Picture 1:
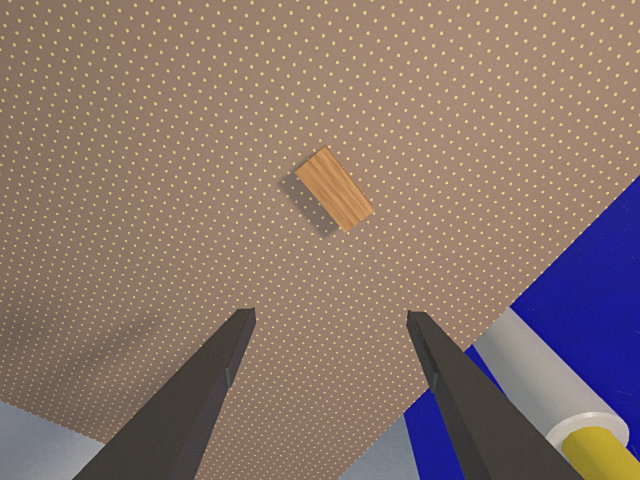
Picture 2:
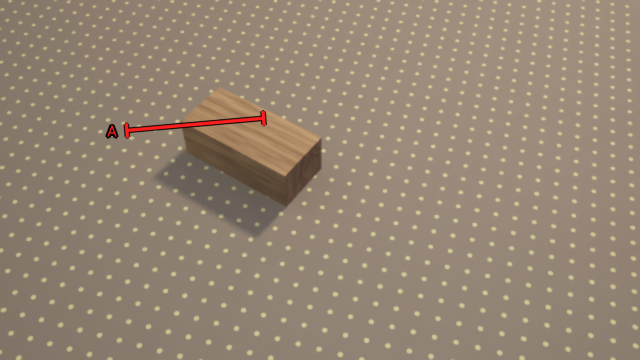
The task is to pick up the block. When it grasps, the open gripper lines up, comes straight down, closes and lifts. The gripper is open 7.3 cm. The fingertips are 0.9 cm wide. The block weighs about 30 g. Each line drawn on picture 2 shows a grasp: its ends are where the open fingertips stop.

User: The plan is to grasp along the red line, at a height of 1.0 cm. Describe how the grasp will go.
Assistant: A finger catches its edge, and pushes it aside.
